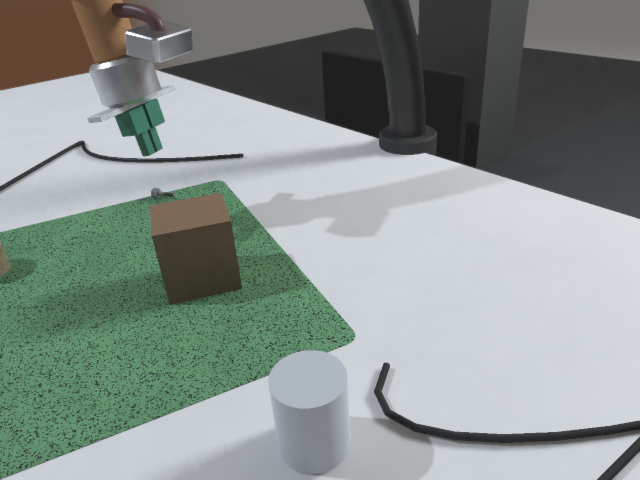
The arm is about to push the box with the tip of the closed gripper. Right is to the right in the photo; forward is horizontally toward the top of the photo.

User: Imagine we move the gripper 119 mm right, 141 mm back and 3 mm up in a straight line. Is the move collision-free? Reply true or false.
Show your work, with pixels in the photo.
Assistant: Path of the gripper's tip: (153, 152) to (239, 198)
Height above the table: 94 mm to 97 mm
Nothing is in the way.
Answer: true
